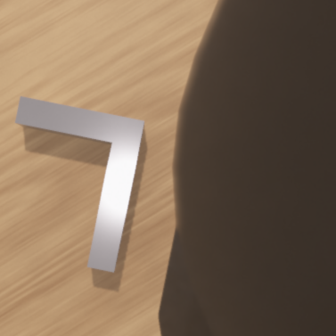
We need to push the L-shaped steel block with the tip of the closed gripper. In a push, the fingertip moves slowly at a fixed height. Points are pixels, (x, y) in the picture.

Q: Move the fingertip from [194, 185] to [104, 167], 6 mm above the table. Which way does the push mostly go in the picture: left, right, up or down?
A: left

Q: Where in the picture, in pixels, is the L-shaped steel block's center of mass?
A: [97, 165]

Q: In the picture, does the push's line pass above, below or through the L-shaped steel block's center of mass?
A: Through it

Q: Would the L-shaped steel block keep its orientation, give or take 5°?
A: Yes.
